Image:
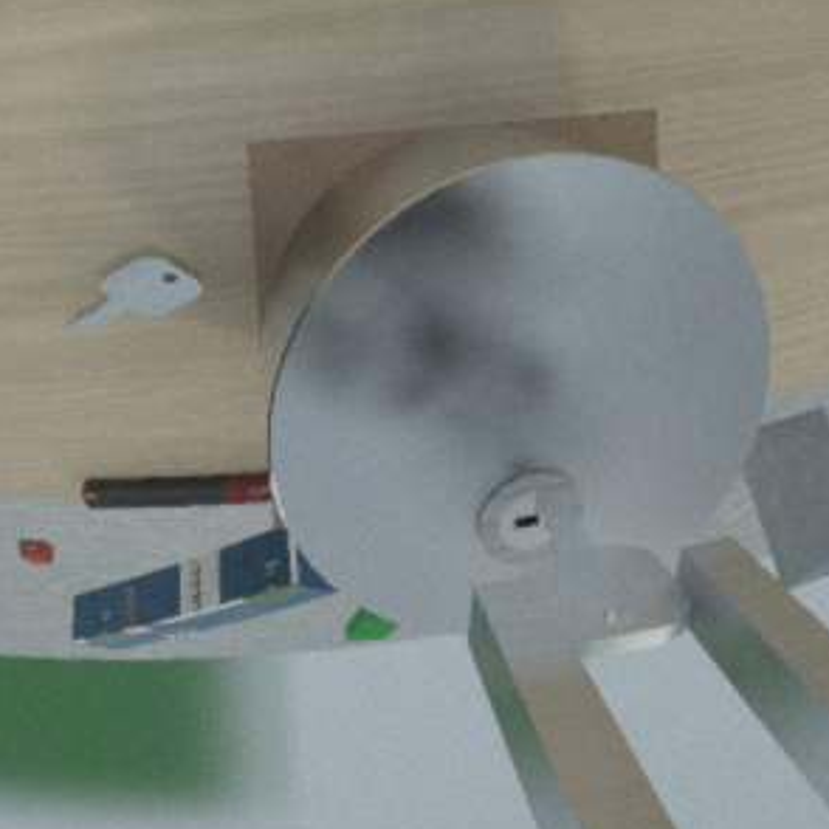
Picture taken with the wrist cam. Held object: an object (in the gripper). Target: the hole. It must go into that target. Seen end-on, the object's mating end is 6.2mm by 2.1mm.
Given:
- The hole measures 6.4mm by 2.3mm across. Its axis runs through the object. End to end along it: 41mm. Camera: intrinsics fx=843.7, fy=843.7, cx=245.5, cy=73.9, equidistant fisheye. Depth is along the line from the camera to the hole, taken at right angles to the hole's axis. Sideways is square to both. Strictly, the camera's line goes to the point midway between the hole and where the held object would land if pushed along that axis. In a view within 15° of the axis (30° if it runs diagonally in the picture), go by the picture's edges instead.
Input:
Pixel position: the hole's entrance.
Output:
[532, 520]

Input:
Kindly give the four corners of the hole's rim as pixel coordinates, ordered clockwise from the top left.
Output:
[514, 518], [549, 512], [548, 523], [514, 529]

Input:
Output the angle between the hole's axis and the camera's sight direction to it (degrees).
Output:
37

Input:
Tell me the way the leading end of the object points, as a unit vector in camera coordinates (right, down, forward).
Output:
[0.04, -0.01, 1.00]

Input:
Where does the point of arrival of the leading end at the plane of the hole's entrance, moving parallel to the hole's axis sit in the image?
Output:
[532, 484]

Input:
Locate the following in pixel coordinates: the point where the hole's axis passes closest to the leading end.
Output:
[540, 534]

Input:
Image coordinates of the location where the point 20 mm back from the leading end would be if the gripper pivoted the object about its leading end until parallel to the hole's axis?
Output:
[582, 561]

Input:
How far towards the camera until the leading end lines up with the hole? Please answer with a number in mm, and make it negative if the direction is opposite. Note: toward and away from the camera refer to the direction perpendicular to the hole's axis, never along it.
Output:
-7

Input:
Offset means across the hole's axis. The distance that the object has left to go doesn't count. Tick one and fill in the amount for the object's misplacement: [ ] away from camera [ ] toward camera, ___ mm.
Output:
Toward camera, 7 mm

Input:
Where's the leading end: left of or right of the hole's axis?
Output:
Right

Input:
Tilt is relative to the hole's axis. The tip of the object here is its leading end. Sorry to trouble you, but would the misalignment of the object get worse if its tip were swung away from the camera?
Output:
Yes

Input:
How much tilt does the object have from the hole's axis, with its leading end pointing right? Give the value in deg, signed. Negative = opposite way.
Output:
1

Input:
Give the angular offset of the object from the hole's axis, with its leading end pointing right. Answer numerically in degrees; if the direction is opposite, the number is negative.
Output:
1
